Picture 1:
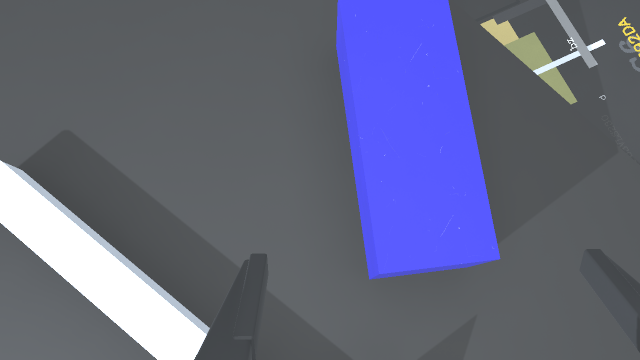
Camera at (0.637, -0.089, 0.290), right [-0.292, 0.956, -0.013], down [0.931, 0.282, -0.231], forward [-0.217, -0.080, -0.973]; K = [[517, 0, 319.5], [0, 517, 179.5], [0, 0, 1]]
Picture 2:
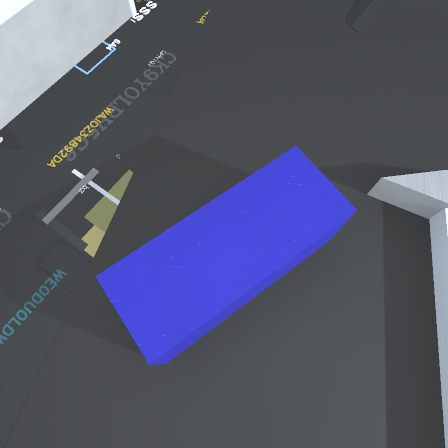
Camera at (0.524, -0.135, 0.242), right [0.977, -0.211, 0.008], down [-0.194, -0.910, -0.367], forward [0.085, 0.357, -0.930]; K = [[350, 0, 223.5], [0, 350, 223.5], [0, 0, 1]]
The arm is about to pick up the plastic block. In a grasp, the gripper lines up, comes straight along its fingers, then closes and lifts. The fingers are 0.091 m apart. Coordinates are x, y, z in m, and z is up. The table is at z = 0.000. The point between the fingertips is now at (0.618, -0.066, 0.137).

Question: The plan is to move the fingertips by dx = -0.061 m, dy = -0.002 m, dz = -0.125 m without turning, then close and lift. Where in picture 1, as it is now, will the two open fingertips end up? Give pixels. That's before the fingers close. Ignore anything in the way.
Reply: (323, 173) and (488, 170)

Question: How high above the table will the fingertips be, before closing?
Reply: 0.013 m

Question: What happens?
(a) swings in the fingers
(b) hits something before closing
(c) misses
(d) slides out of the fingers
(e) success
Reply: e

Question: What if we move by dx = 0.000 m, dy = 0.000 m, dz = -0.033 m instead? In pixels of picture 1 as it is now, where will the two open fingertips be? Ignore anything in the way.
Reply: (278, 270) and (536, 267)
